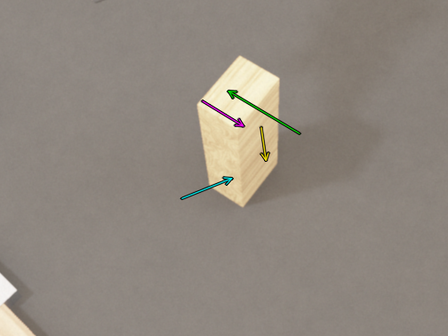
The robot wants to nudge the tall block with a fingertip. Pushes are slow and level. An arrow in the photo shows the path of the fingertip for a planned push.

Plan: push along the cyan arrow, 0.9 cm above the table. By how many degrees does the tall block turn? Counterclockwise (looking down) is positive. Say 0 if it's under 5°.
0
